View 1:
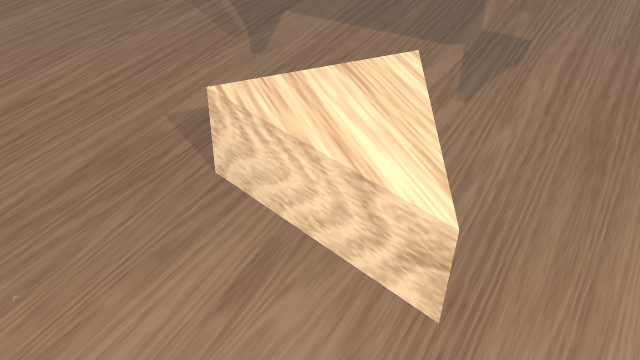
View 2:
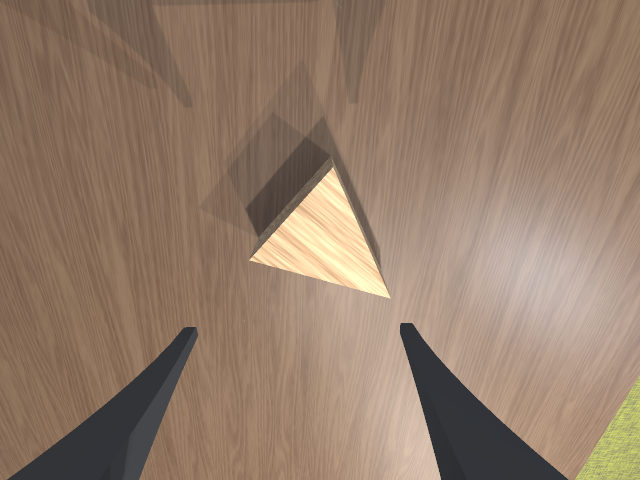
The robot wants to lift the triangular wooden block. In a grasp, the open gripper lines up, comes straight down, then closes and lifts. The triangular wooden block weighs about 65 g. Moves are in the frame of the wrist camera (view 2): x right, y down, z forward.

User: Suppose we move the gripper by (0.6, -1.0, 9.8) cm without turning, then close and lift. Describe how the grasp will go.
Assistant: A finger hits the triangular wooden block on the way in.

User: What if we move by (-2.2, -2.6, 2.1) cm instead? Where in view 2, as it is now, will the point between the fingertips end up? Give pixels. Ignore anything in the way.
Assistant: (253, 259)

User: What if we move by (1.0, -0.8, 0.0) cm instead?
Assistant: (324, 308)

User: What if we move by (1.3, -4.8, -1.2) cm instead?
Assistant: (333, 203)
